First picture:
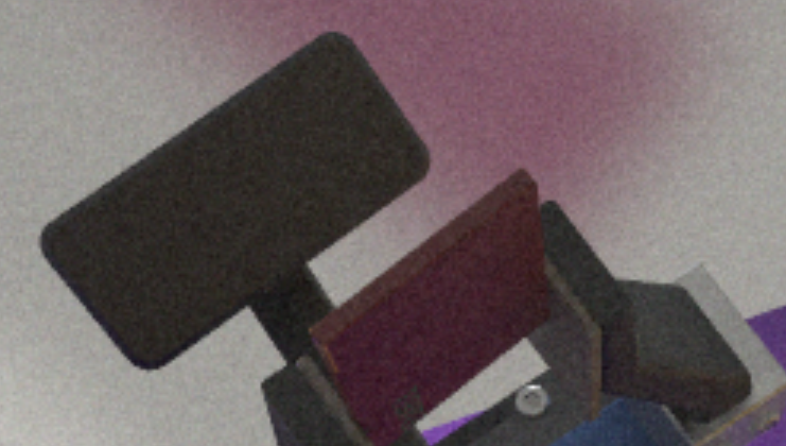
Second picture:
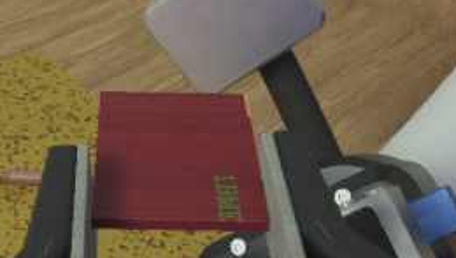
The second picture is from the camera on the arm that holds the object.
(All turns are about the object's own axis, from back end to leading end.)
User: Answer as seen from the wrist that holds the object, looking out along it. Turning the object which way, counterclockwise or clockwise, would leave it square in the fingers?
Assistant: counterclockwise
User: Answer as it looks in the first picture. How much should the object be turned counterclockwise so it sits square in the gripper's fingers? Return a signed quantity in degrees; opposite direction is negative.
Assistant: -5
